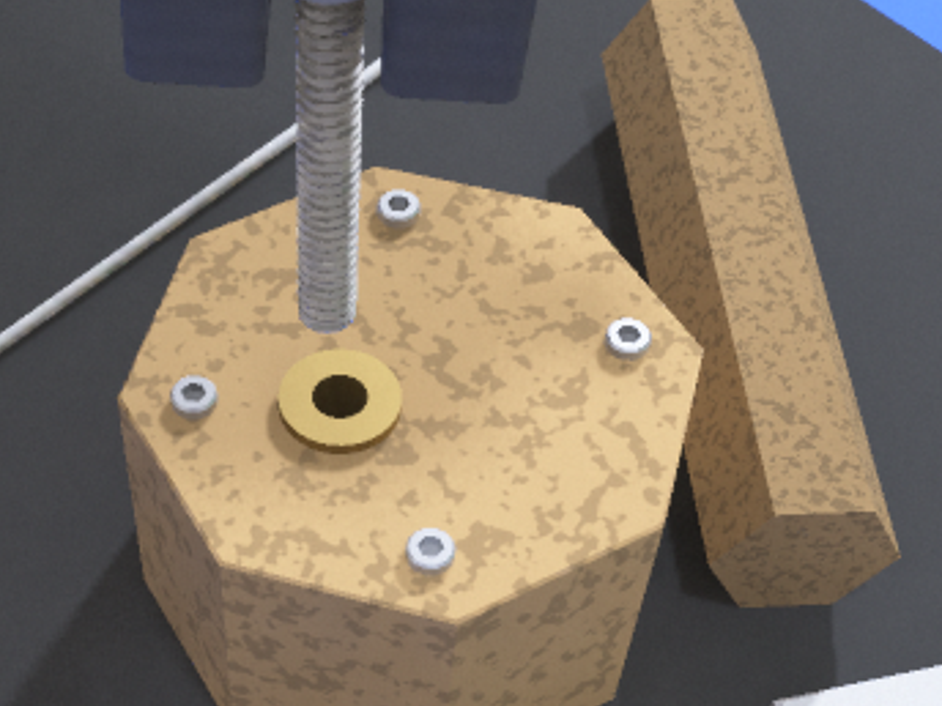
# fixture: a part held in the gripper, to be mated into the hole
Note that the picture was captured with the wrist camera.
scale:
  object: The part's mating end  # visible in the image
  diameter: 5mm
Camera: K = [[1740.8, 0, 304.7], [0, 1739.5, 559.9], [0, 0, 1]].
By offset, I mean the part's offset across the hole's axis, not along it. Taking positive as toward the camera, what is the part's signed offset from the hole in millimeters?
+12.3 mm

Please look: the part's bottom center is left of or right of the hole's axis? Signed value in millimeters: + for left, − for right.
1.3

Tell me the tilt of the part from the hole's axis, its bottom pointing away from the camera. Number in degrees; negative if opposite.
0

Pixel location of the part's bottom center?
x=327, y=313

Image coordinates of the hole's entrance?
x=339, y=396

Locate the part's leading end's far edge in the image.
x=327, y=291

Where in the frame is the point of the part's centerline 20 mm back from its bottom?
x=328, y=132

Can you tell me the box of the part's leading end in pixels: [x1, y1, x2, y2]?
[298, 291, 355, 334]

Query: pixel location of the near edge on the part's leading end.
x=326, y=335

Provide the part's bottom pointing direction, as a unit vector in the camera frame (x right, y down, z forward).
[0.00, 0.56, 0.83]

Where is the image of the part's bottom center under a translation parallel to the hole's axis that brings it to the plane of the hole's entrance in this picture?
x=325, y=495
